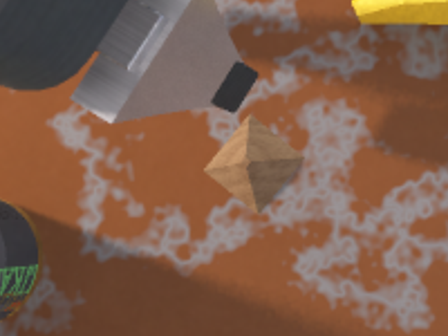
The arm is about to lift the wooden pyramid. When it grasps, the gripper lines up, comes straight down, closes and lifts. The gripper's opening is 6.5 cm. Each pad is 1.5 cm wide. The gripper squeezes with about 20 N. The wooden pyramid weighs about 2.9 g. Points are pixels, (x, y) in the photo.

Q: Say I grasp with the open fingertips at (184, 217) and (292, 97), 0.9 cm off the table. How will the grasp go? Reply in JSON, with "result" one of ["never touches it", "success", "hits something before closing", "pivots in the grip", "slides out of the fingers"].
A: {"result": "slides out of the fingers"}
